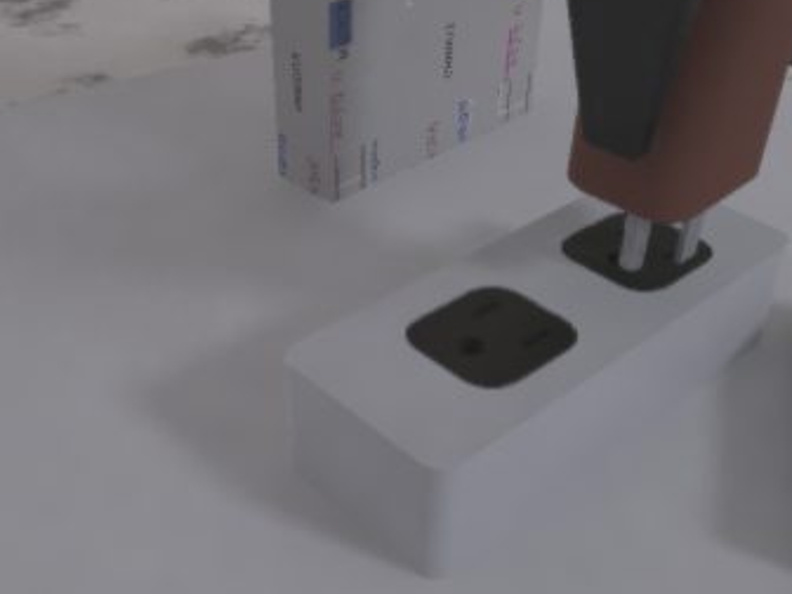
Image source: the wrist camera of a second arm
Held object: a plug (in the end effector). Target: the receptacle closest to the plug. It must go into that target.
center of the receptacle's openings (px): x=636, y=249
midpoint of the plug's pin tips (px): x=645, y=255
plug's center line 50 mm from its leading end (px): x=697, y=20
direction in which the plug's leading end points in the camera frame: [-0.05, 0.80, 0.60]
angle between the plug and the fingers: 4°
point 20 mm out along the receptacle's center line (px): x=652, y=166
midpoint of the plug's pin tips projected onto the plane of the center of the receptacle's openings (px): x=643, y=265
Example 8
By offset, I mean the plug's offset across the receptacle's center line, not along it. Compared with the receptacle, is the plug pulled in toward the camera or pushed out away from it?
Pulled in
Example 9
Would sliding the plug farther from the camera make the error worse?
No
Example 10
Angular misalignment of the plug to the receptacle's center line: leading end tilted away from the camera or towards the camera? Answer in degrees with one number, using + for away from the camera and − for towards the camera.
-1
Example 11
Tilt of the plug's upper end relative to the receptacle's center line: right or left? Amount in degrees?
right, 1°
